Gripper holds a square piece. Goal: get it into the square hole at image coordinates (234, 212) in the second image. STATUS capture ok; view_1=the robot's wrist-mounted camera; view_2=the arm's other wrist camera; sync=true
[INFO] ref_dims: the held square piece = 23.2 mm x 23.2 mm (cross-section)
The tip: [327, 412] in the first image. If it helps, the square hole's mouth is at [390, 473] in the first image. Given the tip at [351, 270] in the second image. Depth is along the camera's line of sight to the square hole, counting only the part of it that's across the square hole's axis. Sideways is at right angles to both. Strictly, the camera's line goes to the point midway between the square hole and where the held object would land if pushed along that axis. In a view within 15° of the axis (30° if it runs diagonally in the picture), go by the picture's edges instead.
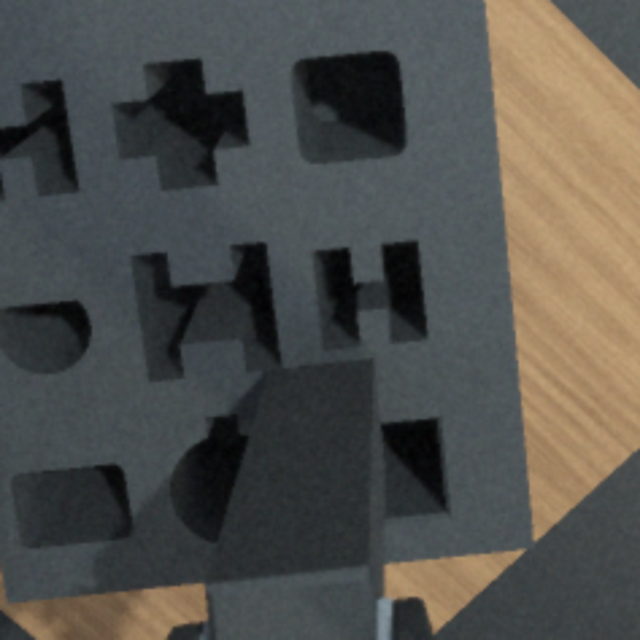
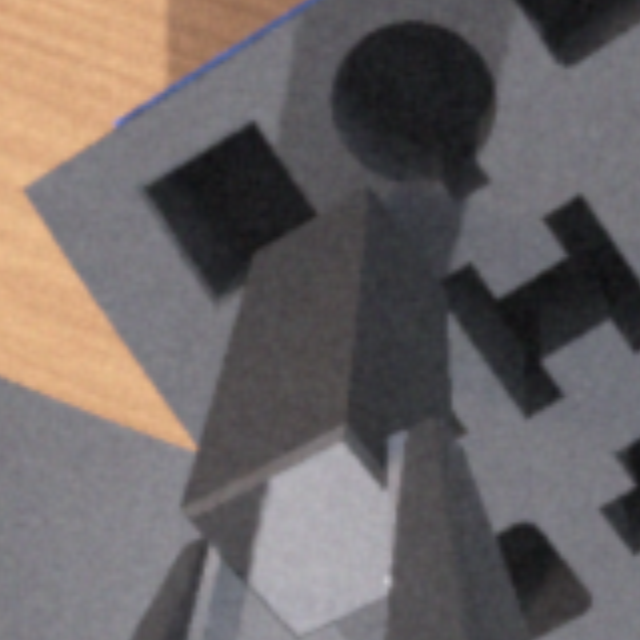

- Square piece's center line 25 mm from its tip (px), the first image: [320, 466]
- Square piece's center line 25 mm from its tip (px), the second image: [343, 335]
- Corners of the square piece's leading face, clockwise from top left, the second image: [265, 253], [367, 192], [436, 286], [335, 345]
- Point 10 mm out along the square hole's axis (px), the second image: [223, 227]
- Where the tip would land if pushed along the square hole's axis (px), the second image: [353, 265]
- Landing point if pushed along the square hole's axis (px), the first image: [328, 405]
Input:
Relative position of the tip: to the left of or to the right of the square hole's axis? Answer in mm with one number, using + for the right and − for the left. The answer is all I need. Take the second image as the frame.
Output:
22
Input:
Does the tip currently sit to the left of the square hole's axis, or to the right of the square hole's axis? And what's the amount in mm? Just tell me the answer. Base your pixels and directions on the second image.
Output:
22 mm right
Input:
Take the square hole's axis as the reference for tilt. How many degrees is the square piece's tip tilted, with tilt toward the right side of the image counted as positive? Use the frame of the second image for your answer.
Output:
-6.3°
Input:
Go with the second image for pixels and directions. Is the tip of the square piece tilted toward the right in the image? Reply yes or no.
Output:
no
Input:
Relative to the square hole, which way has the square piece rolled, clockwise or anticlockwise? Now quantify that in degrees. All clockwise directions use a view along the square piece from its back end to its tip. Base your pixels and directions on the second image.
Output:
0.0°
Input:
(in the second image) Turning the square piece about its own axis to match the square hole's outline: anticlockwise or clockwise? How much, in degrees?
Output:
0.0°
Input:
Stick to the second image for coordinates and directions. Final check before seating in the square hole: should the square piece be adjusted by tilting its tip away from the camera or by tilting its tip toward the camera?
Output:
It should be adjusted by tilting its tip 4.5° away from the camera.
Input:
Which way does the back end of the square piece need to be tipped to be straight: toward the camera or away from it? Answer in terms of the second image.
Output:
The back end needs to be tipped toward the camera.
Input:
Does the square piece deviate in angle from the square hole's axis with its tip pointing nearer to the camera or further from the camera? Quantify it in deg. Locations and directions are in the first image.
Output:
7.7° further
